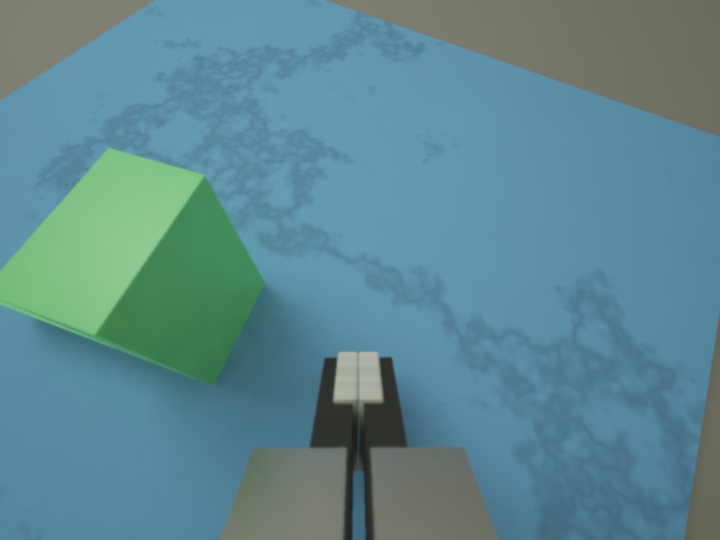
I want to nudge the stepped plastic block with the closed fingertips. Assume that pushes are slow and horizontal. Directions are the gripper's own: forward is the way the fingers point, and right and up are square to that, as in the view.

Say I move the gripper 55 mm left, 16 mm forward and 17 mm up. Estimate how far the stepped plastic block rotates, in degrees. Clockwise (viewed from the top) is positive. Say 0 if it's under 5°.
0

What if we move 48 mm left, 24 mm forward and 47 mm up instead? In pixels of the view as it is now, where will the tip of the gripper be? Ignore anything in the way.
(212, 220)

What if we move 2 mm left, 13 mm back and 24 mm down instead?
(353, 482)

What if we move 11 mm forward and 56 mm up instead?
(357, 193)

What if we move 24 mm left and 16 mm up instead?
(277, 338)
